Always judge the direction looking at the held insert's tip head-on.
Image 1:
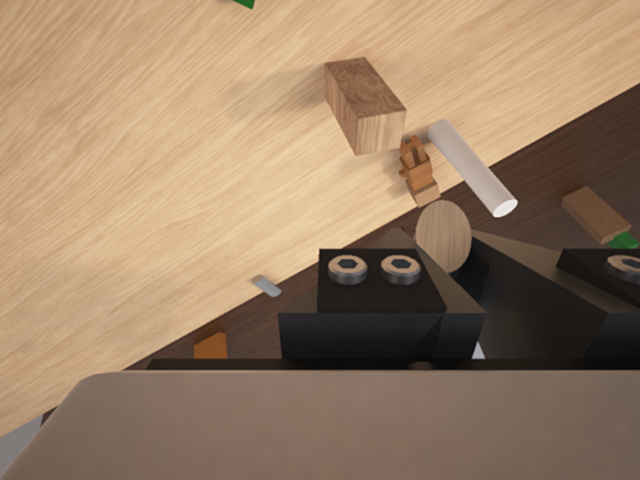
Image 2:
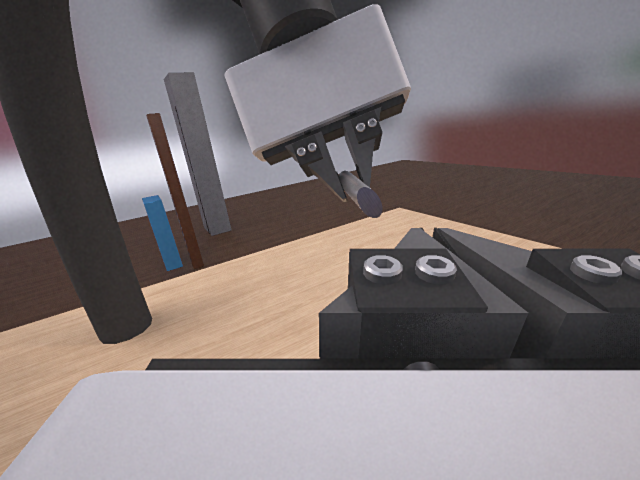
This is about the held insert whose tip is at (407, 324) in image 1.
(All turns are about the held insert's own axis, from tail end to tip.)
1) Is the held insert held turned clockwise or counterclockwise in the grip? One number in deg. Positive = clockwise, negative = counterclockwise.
-14

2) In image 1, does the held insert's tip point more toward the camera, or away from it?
Away
